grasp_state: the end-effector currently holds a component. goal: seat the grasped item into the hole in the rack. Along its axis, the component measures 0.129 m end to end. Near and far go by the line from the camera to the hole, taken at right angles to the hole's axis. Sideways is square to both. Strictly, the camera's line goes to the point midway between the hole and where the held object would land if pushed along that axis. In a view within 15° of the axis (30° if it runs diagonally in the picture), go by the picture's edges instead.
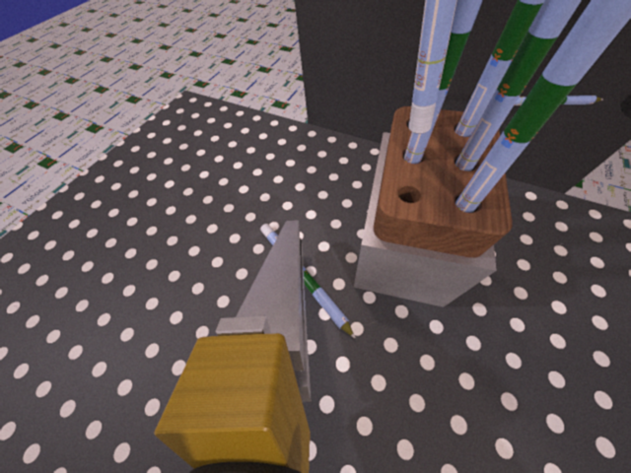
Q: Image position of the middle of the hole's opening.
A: [409, 193]
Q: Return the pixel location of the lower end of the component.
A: [419, 129]
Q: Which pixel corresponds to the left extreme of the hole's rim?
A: [398, 190]
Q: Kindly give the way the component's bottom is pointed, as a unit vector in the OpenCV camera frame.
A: [0.16, 0.57, 0.81]
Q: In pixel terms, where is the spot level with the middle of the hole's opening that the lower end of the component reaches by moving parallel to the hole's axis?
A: [405, 170]
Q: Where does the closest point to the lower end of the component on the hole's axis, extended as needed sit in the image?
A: [425, 153]
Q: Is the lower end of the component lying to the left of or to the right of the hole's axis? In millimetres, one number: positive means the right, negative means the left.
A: -6.0
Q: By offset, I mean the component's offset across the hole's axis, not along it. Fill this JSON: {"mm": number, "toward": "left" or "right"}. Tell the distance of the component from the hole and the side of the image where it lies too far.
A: {"mm": 6.0, "toward": "left"}
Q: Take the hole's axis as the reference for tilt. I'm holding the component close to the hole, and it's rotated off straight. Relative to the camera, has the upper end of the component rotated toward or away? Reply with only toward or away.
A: away
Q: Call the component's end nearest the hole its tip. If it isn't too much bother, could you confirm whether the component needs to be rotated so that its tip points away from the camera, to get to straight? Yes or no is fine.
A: Yes
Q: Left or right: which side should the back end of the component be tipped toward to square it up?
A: Right
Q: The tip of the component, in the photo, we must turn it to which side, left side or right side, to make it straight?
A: left
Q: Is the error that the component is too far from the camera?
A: Yes
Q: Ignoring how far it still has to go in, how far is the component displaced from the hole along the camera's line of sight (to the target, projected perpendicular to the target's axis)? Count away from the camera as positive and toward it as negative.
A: +14.6 mm
